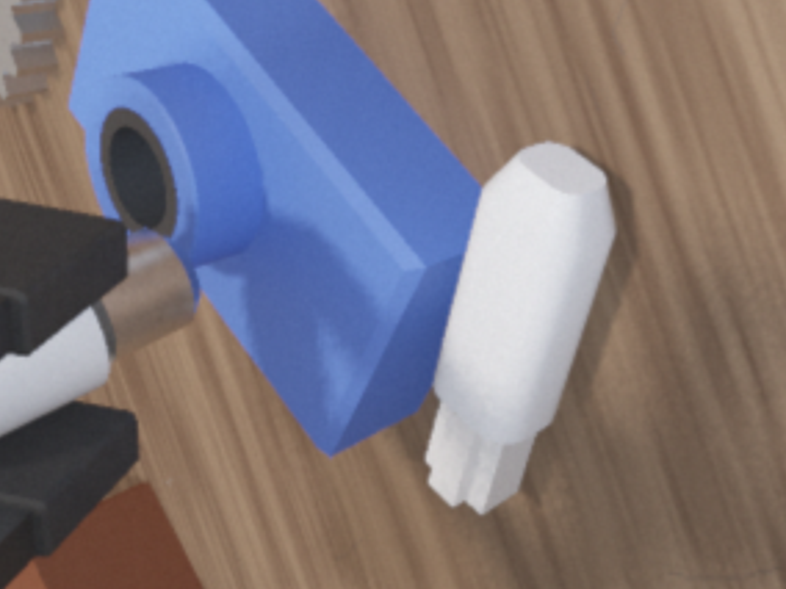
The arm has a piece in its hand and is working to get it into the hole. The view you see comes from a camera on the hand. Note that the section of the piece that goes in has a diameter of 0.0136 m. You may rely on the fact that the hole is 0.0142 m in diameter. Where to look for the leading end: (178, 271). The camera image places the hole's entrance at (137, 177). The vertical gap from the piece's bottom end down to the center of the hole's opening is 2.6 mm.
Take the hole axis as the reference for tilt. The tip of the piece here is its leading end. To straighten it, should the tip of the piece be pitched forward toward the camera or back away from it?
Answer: The tip should be pitched back away from the camera.
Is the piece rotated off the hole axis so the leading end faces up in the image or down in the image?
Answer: up
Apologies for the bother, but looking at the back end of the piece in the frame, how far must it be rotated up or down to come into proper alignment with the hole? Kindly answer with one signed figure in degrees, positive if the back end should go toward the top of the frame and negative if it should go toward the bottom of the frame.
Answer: +6°
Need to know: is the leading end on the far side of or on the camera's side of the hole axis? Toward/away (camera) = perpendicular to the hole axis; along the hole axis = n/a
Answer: camera's side
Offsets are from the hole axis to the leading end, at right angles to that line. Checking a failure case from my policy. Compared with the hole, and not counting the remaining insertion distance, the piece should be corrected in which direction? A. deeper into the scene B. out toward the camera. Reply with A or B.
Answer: A
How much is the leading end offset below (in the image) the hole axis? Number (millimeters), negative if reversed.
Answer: 13
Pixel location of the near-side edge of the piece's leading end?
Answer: (194, 268)
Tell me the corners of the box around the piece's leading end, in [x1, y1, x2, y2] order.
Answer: [157, 237, 200, 305]
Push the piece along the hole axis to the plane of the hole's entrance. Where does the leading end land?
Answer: (198, 265)
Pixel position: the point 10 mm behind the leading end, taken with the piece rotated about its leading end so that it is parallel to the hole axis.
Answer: (99, 298)
